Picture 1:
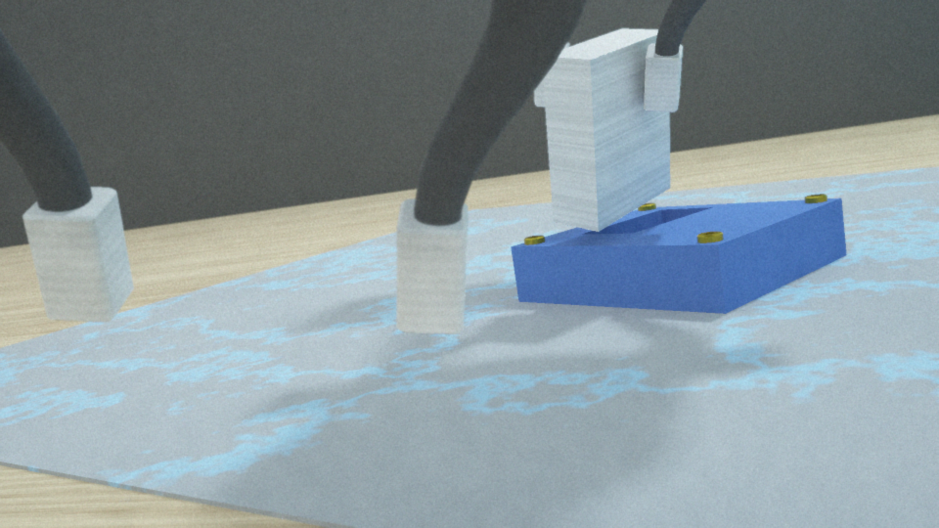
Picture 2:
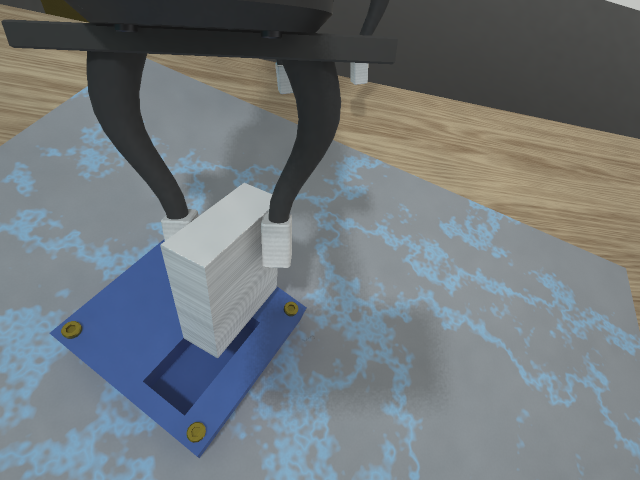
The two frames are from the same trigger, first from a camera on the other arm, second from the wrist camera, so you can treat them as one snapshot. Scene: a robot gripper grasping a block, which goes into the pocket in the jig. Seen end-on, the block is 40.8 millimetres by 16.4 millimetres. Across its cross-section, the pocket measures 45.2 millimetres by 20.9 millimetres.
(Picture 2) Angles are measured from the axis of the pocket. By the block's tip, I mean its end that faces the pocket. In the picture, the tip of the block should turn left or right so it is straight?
left

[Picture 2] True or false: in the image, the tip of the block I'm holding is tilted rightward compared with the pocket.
True

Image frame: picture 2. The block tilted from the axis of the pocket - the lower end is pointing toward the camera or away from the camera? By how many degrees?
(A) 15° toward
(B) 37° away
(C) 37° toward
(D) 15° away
A

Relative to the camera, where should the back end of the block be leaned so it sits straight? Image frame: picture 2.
Toward the camera

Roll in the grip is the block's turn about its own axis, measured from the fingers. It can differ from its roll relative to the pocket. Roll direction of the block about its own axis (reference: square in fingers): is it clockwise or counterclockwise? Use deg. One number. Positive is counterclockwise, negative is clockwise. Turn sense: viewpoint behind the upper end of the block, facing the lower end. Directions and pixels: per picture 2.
-27

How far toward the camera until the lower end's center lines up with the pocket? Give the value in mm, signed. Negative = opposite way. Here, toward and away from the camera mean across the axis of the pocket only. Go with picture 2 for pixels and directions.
13.1

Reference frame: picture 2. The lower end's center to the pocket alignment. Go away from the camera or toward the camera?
toward

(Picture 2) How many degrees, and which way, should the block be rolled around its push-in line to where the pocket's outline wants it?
3° clockwise.

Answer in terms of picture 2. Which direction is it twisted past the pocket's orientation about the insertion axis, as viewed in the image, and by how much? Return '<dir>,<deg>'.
counterclockwise,3

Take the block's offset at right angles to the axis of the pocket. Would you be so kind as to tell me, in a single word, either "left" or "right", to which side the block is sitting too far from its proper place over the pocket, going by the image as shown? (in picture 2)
right

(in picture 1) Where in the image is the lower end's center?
(613, 204)

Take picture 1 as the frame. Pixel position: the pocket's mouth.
(648, 220)

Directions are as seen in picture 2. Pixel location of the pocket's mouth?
(205, 349)

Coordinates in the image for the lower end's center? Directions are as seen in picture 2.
(233, 311)

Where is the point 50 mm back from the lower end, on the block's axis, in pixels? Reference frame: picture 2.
(227, 219)

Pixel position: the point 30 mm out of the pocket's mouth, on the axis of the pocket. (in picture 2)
(203, 325)

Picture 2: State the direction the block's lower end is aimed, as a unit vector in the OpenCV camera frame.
[-0.12, 0.73, 0.67]

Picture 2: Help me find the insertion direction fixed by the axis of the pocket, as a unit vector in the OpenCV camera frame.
[-0.23, 0.53, 0.81]

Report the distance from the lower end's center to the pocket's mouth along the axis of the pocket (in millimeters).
8.2 mm

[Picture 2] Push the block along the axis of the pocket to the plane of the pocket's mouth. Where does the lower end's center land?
(233, 317)

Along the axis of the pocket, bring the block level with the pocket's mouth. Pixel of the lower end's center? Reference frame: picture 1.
(616, 230)

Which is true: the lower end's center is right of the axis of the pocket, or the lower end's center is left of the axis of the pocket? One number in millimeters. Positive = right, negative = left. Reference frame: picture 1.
-10.3

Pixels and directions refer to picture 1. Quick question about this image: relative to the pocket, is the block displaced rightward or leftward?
It's displaced leftward.
